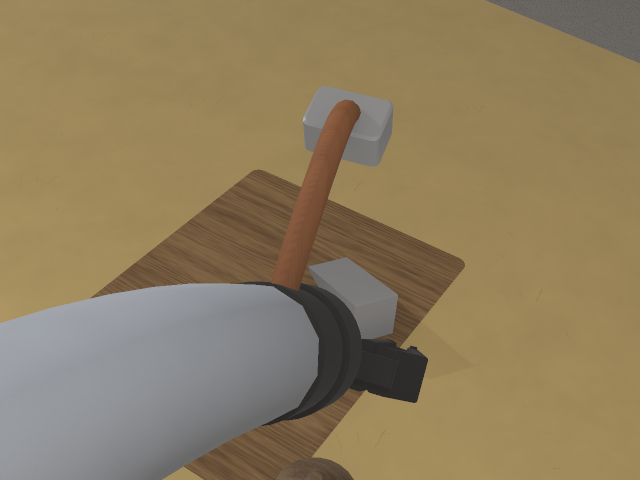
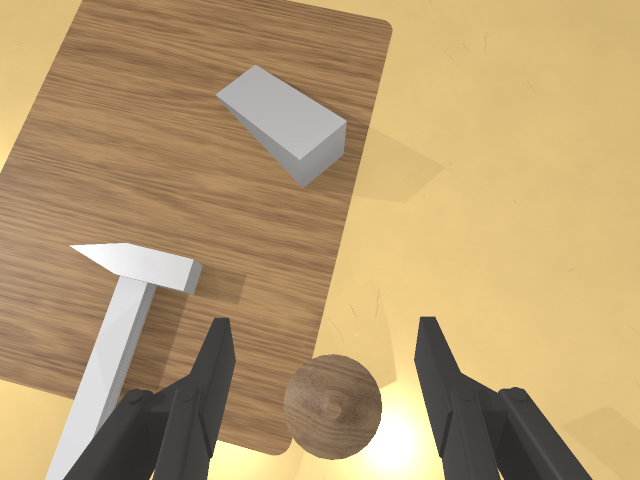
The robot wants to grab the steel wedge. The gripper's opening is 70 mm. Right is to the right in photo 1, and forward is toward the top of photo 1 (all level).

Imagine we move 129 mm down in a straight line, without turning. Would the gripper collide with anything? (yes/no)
yes
